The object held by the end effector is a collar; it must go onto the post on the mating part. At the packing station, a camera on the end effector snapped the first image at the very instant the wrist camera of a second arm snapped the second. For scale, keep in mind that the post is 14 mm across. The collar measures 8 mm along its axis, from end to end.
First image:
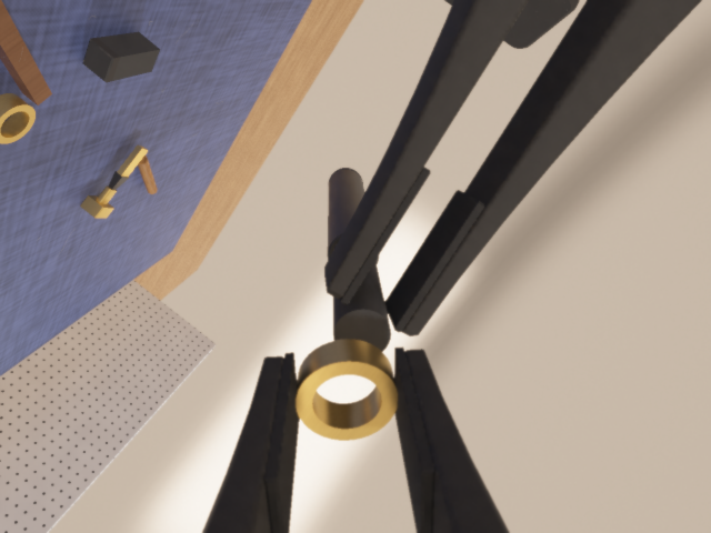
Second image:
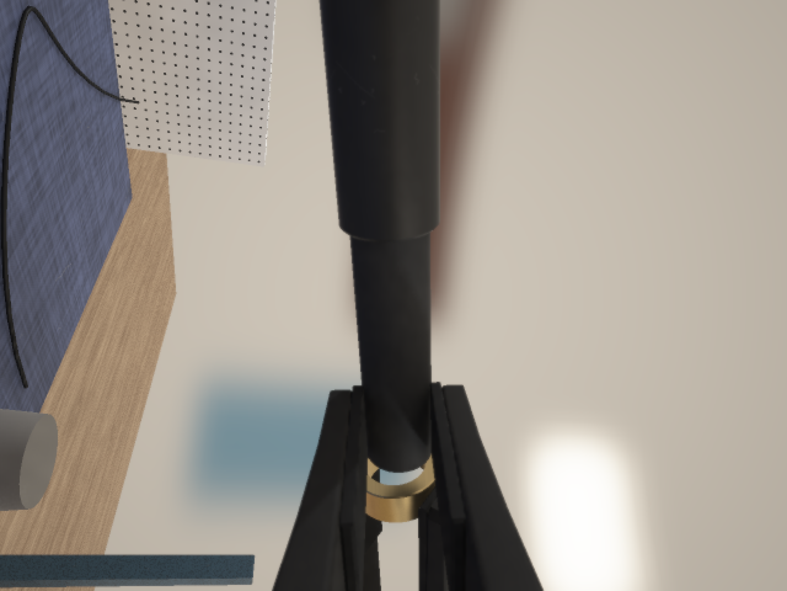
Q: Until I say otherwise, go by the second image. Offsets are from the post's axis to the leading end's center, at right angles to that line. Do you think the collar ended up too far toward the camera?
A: No

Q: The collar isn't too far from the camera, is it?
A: Yes, it is.

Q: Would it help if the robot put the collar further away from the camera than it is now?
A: No

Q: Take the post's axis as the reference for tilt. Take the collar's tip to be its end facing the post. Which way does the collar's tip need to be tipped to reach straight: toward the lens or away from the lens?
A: Away from the lens, by 2.5°.

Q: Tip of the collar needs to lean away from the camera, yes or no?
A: Yes

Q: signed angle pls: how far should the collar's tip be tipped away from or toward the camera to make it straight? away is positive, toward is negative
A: +2.5°

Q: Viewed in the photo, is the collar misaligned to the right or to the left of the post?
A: Left

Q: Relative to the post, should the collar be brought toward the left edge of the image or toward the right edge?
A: It should be brought toward the right edge.

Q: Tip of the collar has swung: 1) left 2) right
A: 1

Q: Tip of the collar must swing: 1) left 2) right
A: 2

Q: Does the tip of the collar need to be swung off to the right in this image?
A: Yes.
